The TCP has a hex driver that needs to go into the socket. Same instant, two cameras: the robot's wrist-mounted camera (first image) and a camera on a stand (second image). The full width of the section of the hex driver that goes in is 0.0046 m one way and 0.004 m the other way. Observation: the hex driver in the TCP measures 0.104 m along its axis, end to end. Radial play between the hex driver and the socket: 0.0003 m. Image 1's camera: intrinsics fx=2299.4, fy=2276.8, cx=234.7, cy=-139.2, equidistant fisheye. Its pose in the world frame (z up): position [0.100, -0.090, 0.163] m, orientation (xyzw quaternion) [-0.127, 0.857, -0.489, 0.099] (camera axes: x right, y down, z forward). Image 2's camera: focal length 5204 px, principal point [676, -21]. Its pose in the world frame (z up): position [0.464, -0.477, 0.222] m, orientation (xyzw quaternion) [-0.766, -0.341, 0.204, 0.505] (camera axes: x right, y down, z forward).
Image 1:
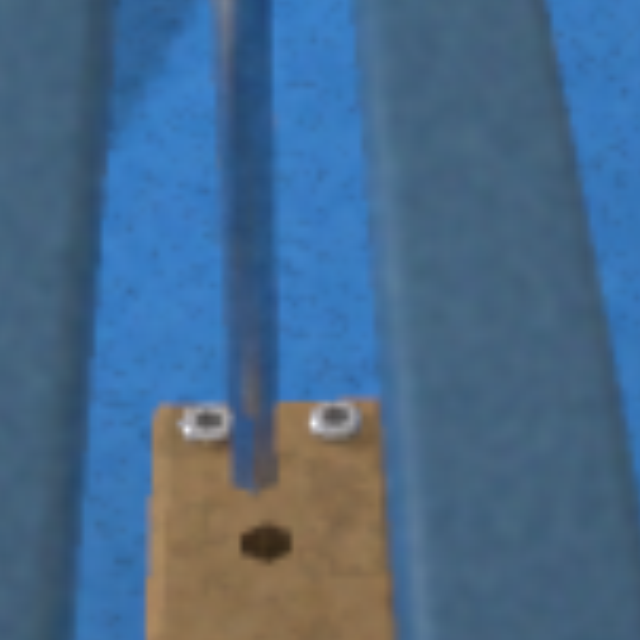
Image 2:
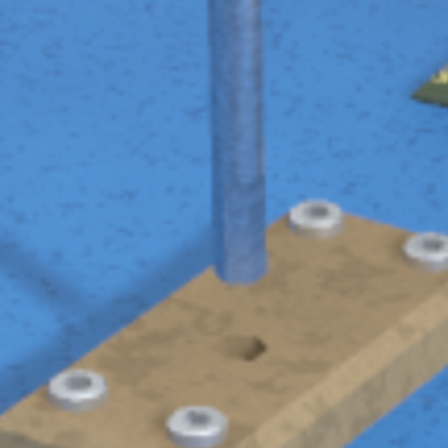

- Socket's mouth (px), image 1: [266, 542]
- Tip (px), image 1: [255, 478]
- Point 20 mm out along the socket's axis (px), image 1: [258, 386]
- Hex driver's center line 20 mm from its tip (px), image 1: [250, 313]
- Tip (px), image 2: [240, 276]
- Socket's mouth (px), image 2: [239, 347]
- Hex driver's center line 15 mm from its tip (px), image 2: [237, 119]
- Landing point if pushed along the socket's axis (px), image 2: [240, 354]
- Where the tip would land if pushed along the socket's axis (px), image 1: [258, 535]
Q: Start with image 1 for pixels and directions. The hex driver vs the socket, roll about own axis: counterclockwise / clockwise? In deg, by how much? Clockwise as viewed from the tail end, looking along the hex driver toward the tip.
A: Unclear from this view: somewhere between 11.0° clockwise and 18.0° counterclockwise. A closer look or another angle would help.
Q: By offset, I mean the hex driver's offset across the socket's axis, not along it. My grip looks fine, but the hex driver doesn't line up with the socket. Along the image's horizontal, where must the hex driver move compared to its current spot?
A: To the right of it.
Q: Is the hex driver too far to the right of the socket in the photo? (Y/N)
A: N
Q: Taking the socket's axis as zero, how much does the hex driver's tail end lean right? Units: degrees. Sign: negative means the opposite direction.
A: 1.2
